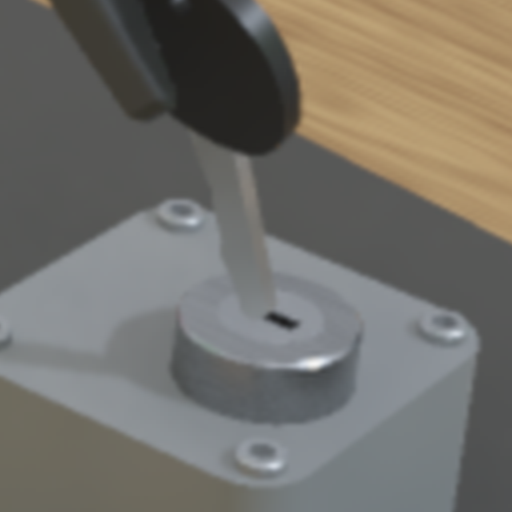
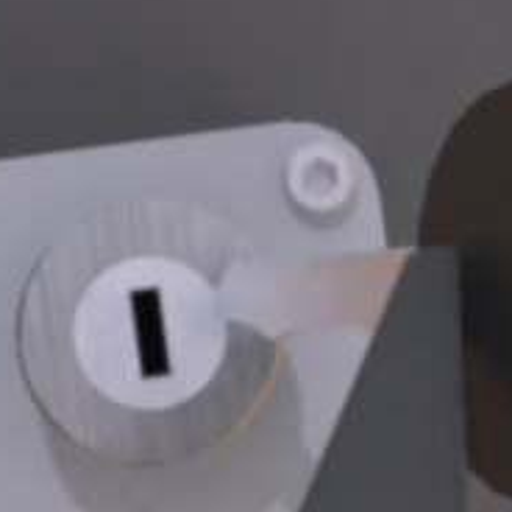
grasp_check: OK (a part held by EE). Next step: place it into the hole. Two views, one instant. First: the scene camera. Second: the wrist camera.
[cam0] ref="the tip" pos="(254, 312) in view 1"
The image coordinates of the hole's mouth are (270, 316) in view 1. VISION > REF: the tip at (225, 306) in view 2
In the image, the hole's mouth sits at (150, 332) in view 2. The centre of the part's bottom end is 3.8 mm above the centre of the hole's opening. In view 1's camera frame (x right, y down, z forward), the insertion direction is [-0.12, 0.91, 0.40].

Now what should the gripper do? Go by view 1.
Swing the part's back end 12.4 deg right and 20.2 deg farther from the camera, pivoting on its tip. Turn it 7.0 deg counterclockwise, as seen from its back end. Shift the part 2.0 mm right and 6.3 mm farther from the camera. Then push it straight in.
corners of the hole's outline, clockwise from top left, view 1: (238, 309), (250, 301), (302, 323), (290, 331)
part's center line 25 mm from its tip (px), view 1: (224, 172)
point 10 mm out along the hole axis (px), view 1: (279, 245)
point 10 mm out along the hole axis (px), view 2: (155, 337)
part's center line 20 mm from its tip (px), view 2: (347, 300)
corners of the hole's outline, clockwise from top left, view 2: (128, 290), (159, 285), (172, 375), (141, 380)
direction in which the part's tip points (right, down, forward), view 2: [-0.52, 0.05, 0.85]
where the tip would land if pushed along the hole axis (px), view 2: (221, 305)
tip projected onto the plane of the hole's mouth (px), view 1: (250, 340)

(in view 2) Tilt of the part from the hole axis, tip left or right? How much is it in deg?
23.4 deg left

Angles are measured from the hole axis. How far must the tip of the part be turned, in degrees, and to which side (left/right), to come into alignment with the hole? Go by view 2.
23.4 degrees, right
